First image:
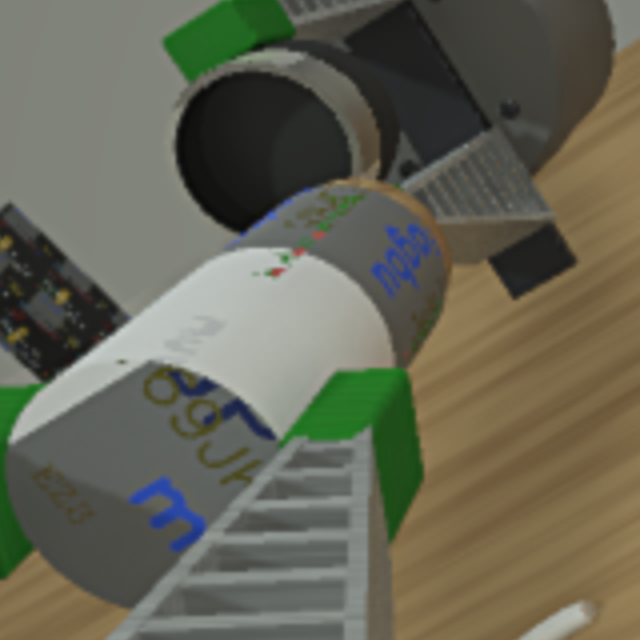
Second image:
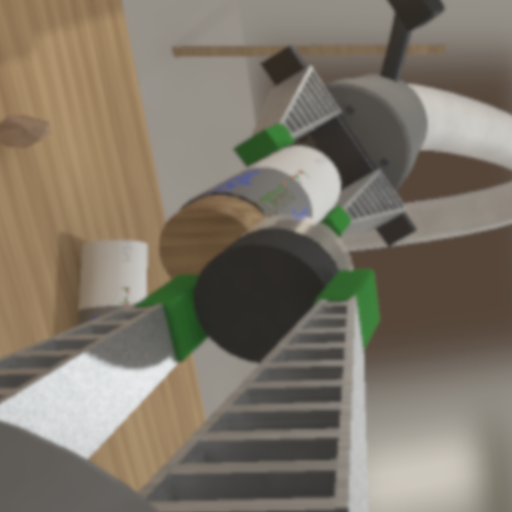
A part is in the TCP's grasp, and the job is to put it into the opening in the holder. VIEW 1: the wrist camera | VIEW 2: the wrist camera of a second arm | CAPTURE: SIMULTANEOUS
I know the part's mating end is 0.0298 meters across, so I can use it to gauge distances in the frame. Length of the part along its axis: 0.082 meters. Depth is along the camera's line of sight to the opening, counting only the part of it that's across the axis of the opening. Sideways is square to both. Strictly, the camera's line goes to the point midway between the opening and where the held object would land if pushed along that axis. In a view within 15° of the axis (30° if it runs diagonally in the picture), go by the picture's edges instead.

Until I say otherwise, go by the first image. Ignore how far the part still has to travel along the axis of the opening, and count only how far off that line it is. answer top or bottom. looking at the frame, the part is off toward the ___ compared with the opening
bottom
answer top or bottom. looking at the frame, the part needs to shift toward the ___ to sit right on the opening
top
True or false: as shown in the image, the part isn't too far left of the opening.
True
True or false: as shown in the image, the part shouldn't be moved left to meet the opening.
False
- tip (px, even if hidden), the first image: (368, 257)
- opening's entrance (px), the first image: (263, 158)
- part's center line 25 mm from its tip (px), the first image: (321, 309)
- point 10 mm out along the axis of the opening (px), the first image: (240, 173)
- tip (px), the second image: (209, 254)
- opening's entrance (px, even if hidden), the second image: (294, 268)
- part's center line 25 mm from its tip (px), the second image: (246, 226)
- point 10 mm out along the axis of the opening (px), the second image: (305, 255)
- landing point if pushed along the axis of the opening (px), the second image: (208, 256)
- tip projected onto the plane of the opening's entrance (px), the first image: (370, 255)
